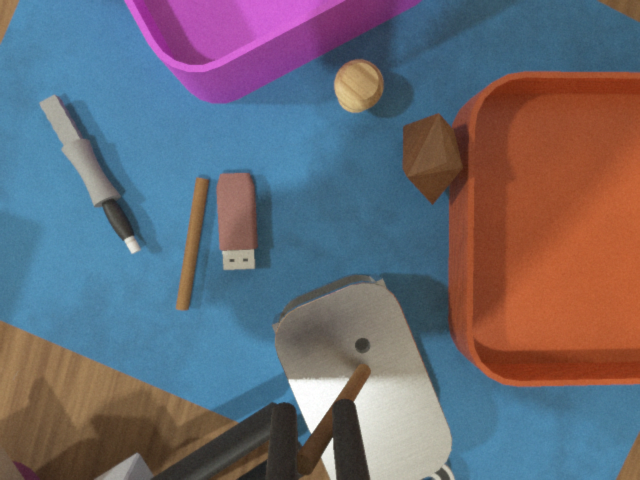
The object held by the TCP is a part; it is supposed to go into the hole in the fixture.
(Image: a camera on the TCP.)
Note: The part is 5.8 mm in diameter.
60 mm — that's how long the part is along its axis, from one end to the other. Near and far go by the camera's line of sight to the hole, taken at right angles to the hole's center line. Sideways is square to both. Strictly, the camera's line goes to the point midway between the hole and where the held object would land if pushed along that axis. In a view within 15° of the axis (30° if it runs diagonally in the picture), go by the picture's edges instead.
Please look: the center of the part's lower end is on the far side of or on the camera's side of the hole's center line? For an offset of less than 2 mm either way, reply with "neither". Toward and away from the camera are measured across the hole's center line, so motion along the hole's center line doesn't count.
far side
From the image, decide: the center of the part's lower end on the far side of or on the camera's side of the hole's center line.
far side
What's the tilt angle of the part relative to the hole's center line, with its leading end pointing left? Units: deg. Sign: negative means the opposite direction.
-23
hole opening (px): [362, 345]
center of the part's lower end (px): [363, 370]
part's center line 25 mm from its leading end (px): [344, 400]
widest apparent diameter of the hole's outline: 16 px
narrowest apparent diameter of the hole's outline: 15 px
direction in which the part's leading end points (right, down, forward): [0.37, -0.11, 0.92]
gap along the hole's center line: 1.3 mm
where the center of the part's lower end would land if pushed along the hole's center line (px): [363, 369]
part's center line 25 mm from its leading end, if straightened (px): [374, 398]
